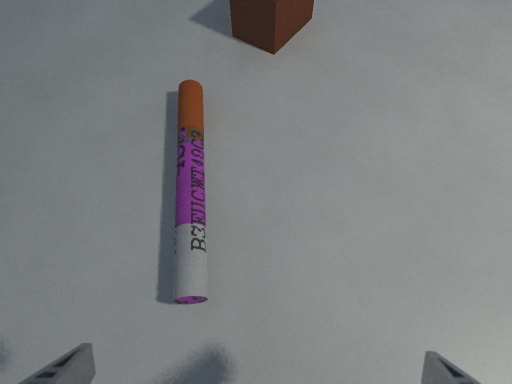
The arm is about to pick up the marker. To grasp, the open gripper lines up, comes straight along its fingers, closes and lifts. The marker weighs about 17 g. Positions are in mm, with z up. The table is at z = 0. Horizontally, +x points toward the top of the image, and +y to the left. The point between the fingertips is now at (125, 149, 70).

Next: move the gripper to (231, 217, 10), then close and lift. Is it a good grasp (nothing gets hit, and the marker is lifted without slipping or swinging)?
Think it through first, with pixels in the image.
Open fingertips: (68, 164) and (215, 165)
Their height above the table: 10 mm
Way in: clear.
The fingers overlap it by 13 mm from their tips.
Width at the pads: 15 mm
Once gripped, the pads press on it head-on.
Weight: about 17 g
Center of mass: (190, 174)
The pads can hold that.
Answer: Yes

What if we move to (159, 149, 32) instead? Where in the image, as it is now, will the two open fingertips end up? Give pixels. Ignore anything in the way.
(153, 273) and (363, 277)

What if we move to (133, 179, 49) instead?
(37, 337) and (299, 343)
